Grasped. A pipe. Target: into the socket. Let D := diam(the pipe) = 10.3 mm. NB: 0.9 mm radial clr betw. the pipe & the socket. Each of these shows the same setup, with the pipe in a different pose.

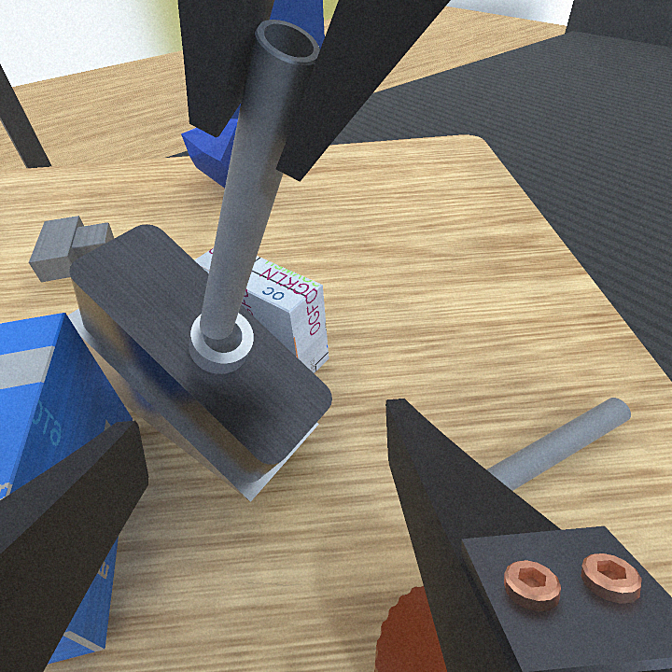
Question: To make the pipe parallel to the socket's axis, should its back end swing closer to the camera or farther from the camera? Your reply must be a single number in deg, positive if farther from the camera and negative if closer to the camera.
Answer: -1.8
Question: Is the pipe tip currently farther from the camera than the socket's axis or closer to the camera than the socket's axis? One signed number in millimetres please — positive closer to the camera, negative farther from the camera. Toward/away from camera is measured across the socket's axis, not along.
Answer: -1.9
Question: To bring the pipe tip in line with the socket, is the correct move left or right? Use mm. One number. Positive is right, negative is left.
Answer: 2.7

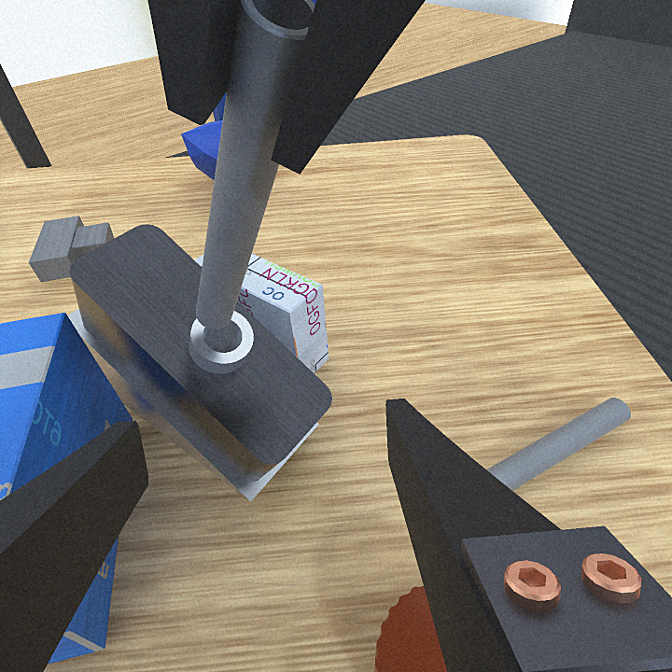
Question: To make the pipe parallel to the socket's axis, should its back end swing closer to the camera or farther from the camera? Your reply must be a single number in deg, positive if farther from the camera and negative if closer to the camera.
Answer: 3.6
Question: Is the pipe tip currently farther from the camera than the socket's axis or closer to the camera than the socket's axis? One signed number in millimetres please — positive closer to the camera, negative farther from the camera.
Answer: -0.6
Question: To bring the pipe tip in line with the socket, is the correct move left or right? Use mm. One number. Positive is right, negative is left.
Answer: 4.2

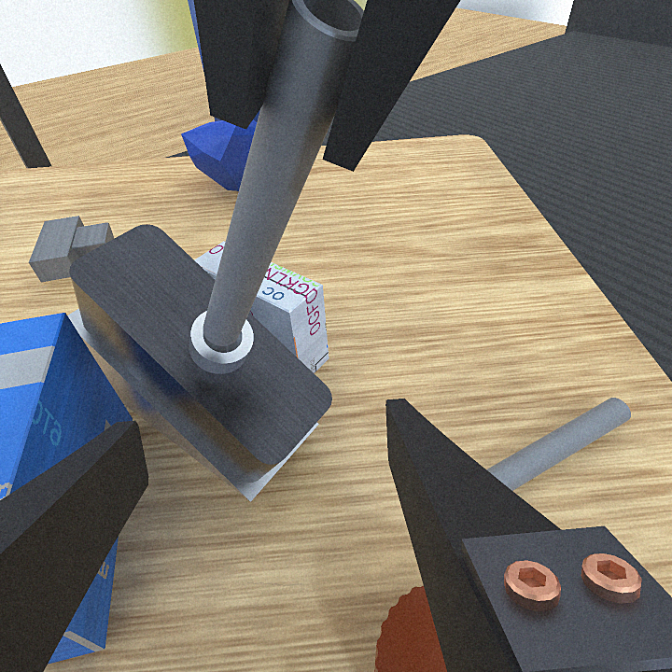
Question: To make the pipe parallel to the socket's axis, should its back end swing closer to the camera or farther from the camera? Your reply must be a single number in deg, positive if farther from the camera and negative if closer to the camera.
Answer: 0.2
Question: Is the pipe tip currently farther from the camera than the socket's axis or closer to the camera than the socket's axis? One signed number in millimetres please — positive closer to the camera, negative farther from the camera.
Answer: 5.1
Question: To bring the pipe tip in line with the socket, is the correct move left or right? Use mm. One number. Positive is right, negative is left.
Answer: 0.8

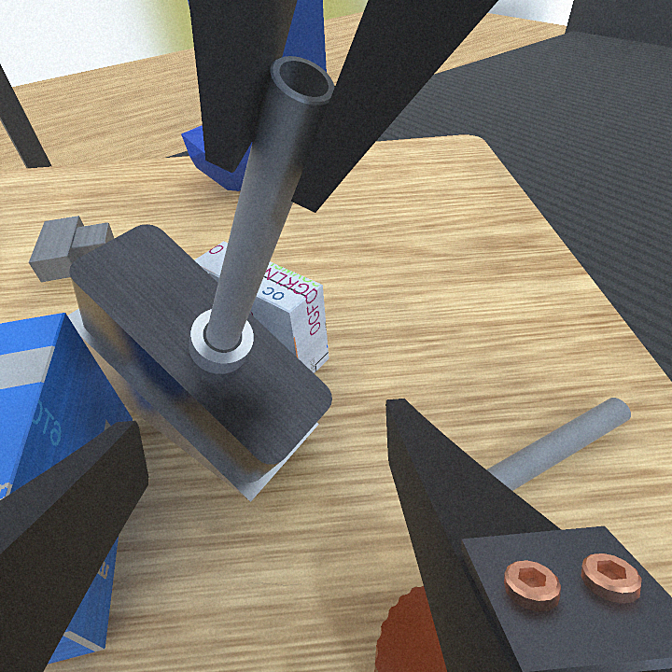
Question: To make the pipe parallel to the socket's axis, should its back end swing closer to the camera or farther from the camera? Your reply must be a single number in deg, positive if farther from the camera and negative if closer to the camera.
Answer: 0.0
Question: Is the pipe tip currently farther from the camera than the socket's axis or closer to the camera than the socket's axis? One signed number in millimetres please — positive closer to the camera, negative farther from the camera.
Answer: 0.0
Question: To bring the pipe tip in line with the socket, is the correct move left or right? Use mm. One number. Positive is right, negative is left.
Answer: 0.0

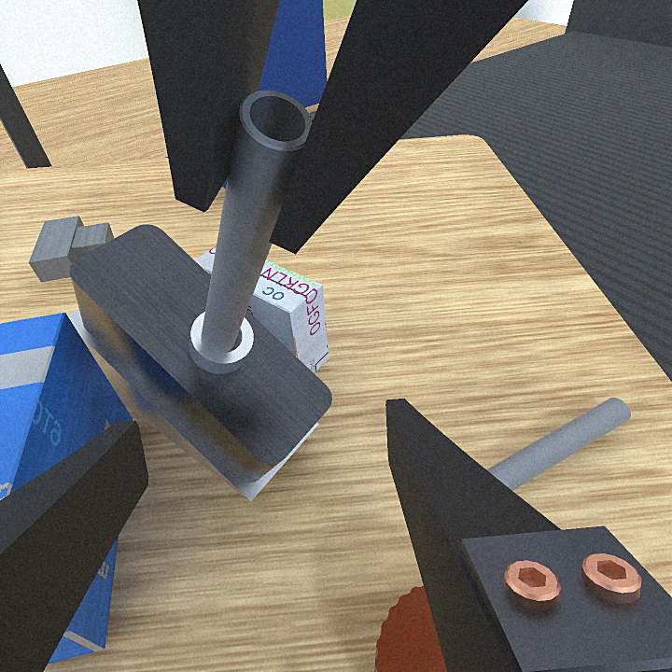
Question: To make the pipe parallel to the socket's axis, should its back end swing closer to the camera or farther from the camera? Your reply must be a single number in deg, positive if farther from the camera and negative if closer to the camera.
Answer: 6.1
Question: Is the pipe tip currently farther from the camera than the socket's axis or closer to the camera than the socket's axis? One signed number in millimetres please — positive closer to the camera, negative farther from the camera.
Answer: 2.1
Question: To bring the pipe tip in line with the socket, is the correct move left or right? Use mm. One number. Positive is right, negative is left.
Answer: 1.1

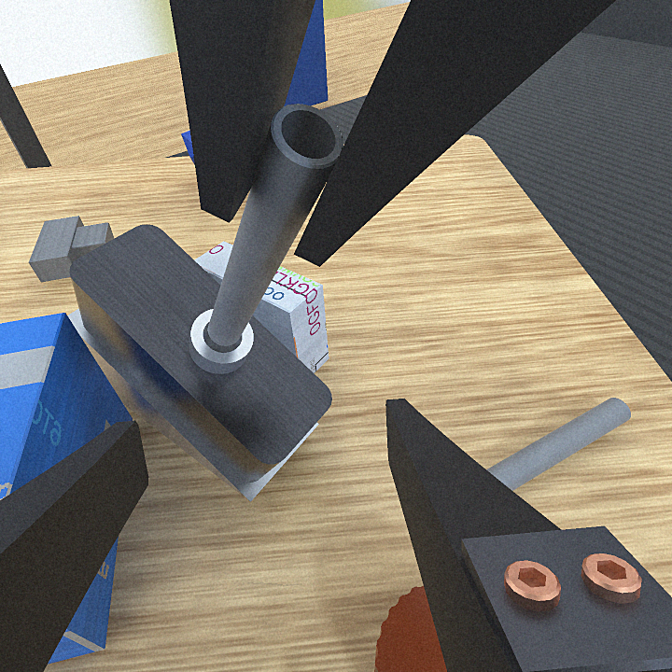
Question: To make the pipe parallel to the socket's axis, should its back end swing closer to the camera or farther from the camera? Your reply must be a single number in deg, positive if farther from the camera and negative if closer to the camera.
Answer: 8.8
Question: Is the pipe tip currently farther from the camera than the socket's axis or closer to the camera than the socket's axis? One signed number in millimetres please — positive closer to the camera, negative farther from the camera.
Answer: -0.6
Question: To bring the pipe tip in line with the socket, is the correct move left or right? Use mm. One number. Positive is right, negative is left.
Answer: -0.1

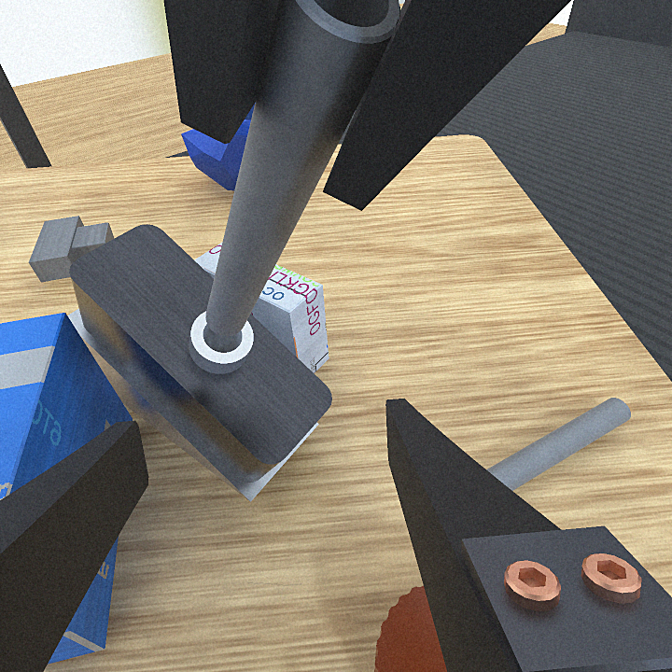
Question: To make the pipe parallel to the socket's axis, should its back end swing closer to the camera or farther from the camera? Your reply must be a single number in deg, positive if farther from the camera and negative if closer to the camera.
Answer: 9.9
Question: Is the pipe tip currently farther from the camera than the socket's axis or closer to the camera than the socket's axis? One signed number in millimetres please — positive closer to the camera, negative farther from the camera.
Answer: 7.1
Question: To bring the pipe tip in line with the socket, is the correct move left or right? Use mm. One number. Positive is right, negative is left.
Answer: 0.7

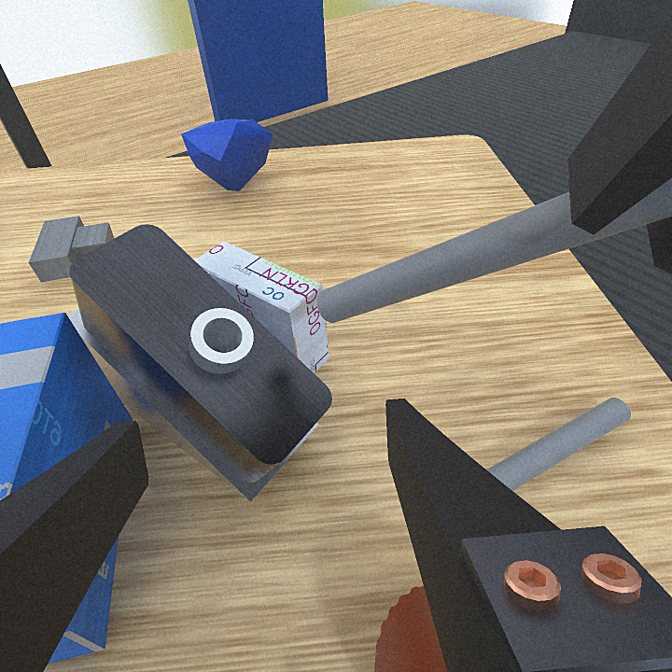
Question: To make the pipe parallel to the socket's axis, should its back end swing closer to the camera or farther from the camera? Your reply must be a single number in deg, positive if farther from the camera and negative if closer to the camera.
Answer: 0.1
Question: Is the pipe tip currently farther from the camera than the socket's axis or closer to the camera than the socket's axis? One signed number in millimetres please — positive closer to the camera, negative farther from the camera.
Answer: -13.4
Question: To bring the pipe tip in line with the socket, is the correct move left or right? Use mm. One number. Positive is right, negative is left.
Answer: -24.8
